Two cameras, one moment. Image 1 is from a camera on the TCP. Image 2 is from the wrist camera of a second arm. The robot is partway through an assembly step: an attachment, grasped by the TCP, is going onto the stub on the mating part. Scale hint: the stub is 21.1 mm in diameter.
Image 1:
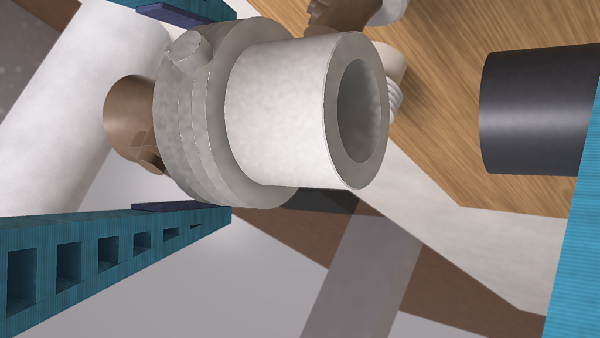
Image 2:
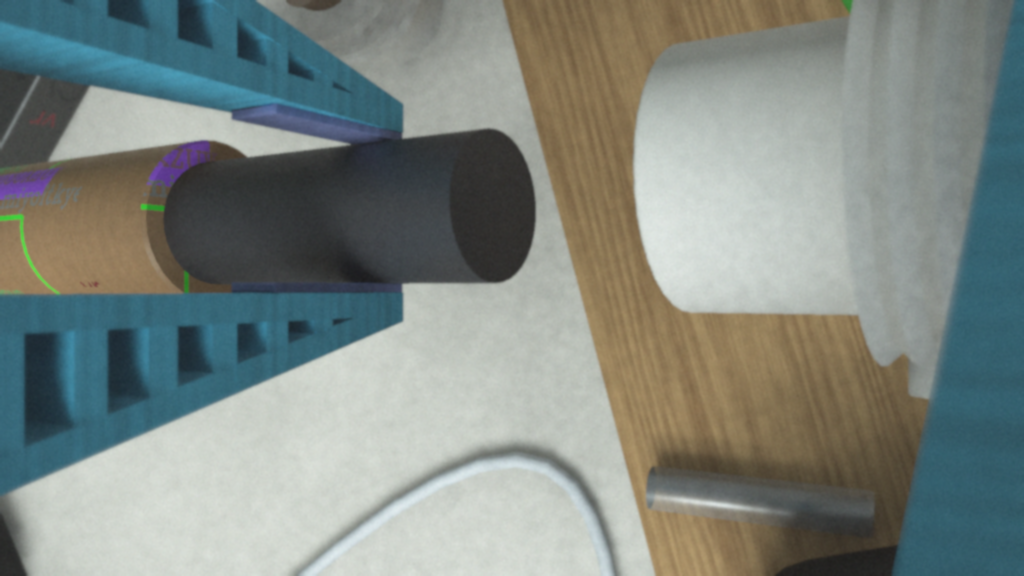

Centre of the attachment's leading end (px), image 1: [360, 111]
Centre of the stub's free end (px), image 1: [492, 113]
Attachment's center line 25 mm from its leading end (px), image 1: [262, 114]
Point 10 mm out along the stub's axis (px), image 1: [435, 115]
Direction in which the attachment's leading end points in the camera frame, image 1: [0.86, 0.03, -0.52]
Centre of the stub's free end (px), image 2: [495, 206]
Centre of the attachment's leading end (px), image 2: [689, 179]
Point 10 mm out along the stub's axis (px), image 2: [559, 202]
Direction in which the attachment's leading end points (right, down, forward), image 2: [-0.84, 0.00, 0.54]
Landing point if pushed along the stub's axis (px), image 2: [507, 192]
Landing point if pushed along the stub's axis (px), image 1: [496, 107]

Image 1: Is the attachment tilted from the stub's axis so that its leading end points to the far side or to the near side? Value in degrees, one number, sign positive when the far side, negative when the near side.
0

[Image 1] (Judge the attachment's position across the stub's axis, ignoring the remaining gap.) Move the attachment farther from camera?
No
